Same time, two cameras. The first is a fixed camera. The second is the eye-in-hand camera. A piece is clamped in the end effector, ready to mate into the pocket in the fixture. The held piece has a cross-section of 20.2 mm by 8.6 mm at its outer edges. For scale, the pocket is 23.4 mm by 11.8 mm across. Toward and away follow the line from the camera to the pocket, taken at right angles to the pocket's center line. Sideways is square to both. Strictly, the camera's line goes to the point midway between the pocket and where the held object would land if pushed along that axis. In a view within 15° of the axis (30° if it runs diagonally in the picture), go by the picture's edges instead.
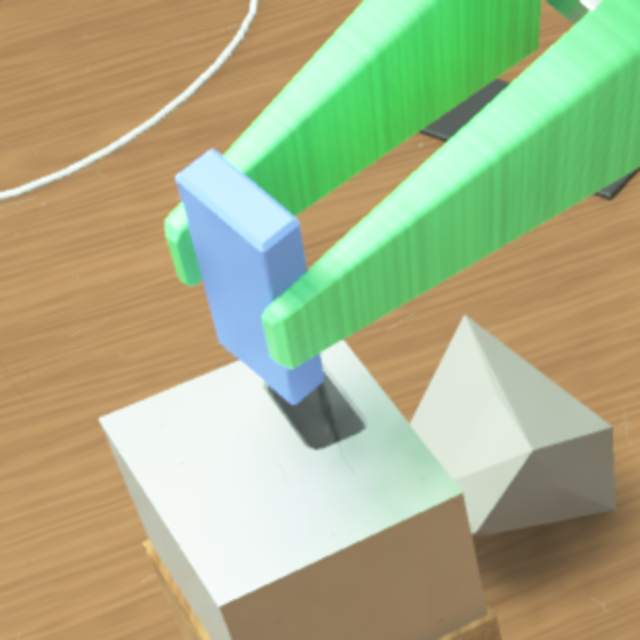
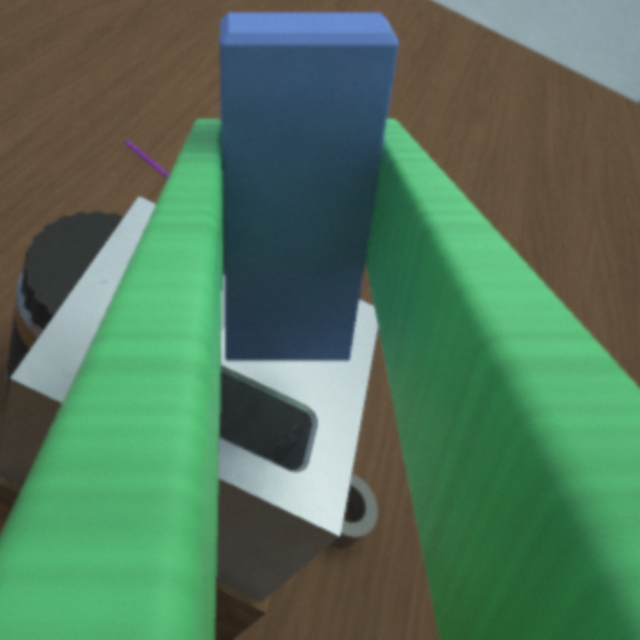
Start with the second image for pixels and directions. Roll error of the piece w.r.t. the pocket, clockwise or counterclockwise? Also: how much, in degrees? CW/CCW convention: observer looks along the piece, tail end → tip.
counterclockwise, 17°
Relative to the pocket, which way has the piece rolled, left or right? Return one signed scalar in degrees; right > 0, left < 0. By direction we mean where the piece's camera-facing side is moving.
17
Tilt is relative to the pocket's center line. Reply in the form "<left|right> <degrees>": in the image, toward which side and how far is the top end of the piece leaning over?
left 19
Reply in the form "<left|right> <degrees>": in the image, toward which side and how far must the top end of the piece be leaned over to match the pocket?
right 19
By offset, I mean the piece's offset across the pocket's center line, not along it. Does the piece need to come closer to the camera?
Yes.
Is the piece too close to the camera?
No.
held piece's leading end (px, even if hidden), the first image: (272, 362)
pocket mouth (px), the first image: (314, 403)
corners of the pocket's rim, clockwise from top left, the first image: (262, 381), (316, 359), (367, 426), (313, 450)
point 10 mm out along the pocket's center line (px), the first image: (304, 367)
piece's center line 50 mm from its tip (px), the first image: (240, 214)
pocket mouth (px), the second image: (248, 413)
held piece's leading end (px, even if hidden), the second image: (286, 345)
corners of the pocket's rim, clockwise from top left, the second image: (199, 358), (316, 413), (302, 472), (175, 412)
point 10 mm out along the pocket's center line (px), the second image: (267, 384)
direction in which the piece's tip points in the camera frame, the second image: [0.00, 0.81, 0.58]
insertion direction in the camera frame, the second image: [-0.30, 0.69, 0.66]
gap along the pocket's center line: 14.1 mm
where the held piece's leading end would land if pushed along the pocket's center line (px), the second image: (258, 387)
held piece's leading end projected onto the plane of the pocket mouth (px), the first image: (288, 414)
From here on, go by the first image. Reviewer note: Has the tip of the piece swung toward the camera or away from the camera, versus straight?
The tip has swung 19° away from the camera.
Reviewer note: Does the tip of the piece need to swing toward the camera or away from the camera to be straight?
The tip needs to swing 19° toward the camera.
